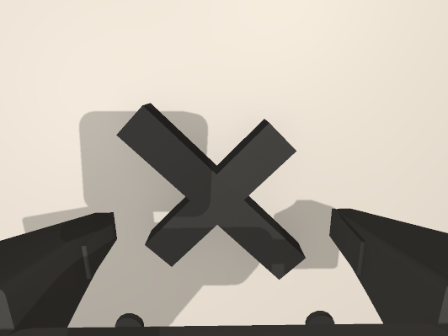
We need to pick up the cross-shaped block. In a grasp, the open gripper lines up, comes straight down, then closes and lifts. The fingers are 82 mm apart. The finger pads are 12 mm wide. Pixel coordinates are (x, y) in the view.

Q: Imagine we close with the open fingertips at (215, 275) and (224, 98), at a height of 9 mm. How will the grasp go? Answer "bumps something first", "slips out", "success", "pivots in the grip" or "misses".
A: success
